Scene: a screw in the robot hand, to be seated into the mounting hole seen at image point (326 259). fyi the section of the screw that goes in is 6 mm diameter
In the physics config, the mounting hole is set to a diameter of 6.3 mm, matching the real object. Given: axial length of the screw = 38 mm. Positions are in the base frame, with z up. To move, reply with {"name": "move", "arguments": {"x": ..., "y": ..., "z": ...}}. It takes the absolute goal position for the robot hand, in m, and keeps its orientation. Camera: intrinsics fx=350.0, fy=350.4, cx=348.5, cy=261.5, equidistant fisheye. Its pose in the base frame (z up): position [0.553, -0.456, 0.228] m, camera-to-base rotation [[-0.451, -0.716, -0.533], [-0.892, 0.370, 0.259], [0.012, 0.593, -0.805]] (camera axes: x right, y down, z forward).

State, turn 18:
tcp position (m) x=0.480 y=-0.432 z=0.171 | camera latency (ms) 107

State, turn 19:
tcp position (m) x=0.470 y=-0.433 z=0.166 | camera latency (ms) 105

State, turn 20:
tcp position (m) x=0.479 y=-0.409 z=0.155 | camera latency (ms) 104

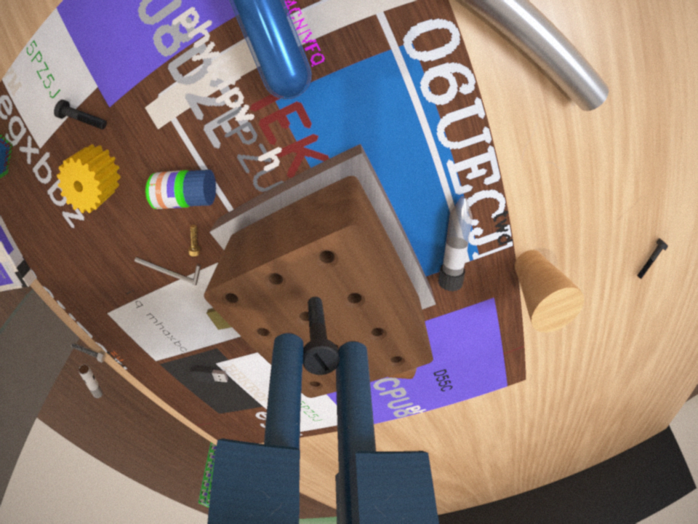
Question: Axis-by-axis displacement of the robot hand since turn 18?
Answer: x=-0.001 y=0.023 z=-0.016
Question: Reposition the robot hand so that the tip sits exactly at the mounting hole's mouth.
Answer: {"name": "move", "arguments": {"x": 0.489, "y": -0.419, "z": 0.144}}
